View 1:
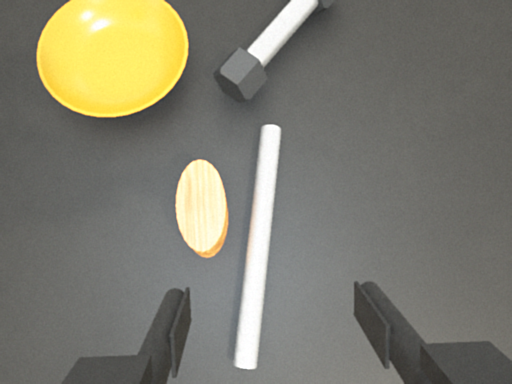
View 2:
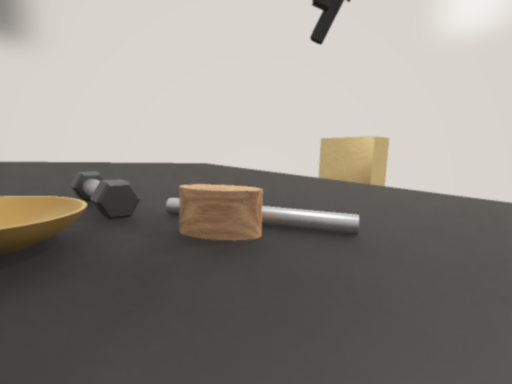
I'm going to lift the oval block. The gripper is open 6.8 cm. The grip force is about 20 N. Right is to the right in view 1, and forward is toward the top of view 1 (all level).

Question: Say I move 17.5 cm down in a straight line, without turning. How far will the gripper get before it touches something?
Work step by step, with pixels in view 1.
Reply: Path of the gripper's tip: [272, 301] to [260, 302]
Height above the table: 20.3 cm to 2.9 cm
Nothing is in the way.
Answer: All the way
